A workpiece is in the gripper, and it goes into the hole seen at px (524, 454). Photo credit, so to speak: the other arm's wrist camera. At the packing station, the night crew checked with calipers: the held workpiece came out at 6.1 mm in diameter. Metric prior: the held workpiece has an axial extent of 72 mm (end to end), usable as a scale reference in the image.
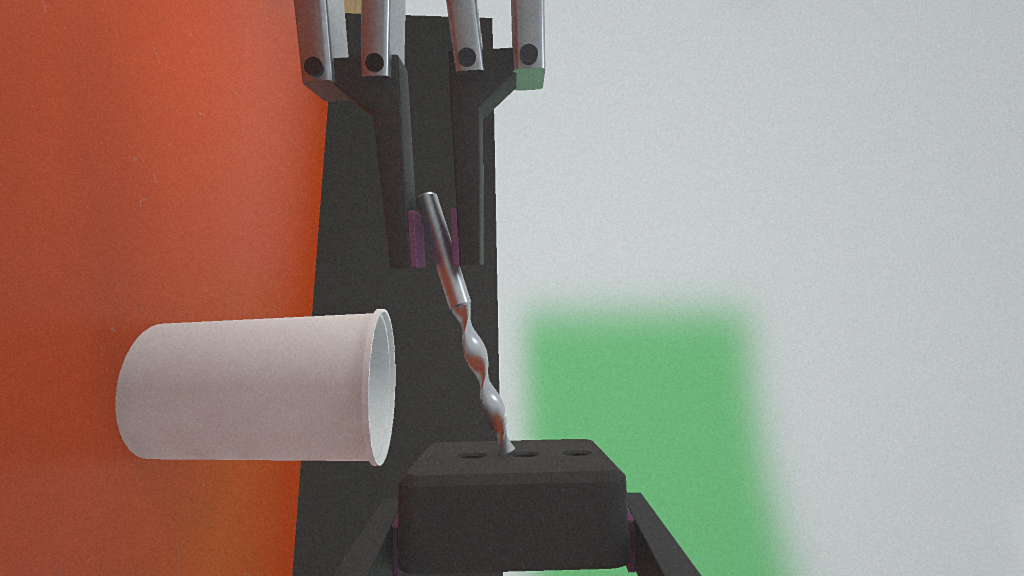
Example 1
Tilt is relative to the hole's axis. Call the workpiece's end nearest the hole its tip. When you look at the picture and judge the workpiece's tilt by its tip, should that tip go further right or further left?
The tip should go further left.
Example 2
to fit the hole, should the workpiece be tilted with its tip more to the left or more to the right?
left
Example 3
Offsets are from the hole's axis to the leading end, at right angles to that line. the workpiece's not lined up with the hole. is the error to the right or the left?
to the left
